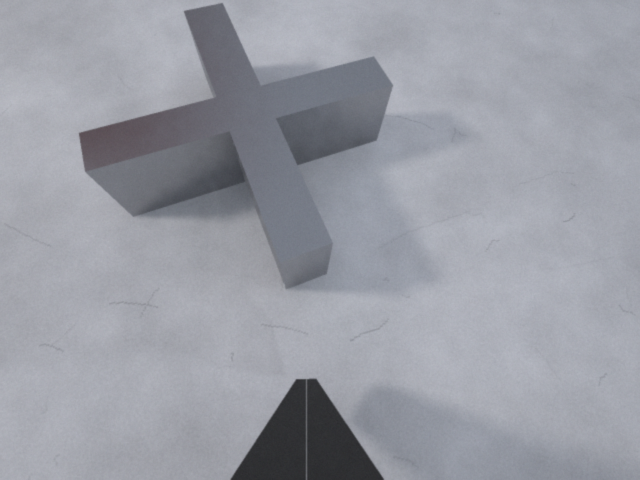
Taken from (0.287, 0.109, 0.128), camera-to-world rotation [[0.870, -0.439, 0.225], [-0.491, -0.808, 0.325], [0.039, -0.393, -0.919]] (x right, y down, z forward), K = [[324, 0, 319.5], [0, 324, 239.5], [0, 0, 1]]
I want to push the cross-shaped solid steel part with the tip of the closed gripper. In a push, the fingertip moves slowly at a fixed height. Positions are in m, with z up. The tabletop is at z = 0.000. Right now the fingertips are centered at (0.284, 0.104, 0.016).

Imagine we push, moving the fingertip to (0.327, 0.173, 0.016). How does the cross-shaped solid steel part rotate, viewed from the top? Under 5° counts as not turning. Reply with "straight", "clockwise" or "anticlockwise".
anticlockwise

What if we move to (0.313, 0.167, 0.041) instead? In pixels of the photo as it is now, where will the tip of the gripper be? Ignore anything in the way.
(291, 163)

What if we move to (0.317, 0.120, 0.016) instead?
(367, 302)
